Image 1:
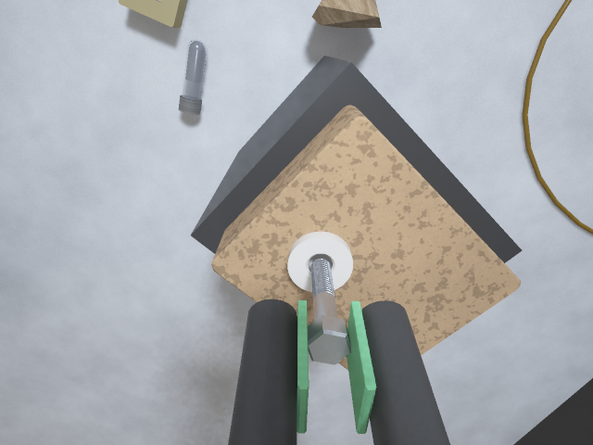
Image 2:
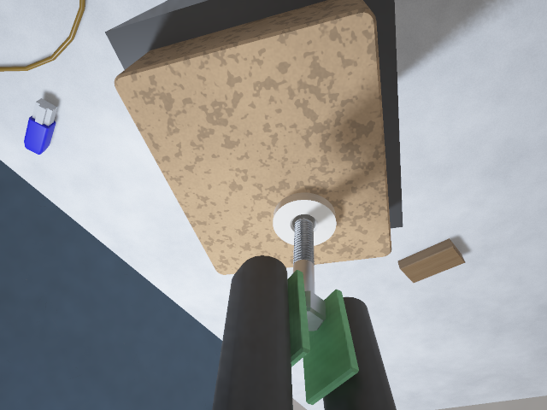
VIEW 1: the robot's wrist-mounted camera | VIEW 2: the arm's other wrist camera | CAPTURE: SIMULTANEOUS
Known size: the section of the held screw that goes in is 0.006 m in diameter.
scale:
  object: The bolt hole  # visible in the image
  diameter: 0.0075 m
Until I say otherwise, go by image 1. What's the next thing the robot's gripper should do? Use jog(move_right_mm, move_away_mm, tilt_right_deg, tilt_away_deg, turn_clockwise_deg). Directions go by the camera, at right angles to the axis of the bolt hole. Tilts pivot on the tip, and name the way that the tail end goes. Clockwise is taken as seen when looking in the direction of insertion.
jog(-0.1, 0.0, 0, 0, 0)
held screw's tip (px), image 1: [320, 266]
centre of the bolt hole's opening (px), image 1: [320, 266]
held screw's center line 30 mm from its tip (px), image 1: [328, 337]
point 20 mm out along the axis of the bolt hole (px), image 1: [324, 308]
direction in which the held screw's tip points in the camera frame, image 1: [0.00, -0.43, 0.90]
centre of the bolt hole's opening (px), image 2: [304, 224]
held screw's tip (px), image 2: [304, 224]
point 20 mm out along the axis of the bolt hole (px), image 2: [303, 275]
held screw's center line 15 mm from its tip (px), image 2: [303, 261]
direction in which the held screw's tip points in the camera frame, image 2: [0.08, -0.63, 0.77]
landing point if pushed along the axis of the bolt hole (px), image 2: [304, 224]
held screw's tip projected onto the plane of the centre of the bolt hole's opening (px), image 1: [320, 266]
